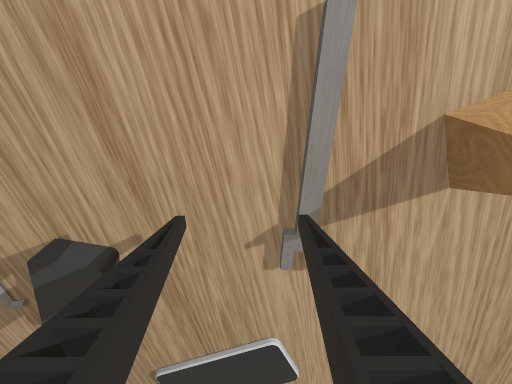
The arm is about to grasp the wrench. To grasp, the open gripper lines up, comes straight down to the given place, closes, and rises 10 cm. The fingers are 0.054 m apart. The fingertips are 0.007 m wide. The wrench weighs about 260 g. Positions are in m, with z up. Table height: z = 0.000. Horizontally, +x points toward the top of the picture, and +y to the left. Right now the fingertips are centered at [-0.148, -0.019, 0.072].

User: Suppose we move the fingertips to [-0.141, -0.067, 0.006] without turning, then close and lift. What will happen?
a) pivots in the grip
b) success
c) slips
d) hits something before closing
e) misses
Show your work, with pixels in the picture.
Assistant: Open fingertips: [275, 162] and [352, 161]
Their height above the table: 0.006 m
Way in: clear.
The fingers overlap it by 0.004 m from their tips.
Width at the pads: 0.015 m
Once gripped, the pads press on it head-on.
Weight: about 260 g
Center of mass: [313, 175], 0.010 m horizontally from the middle of where it's gripped
The pads can hold that.
Answer: b
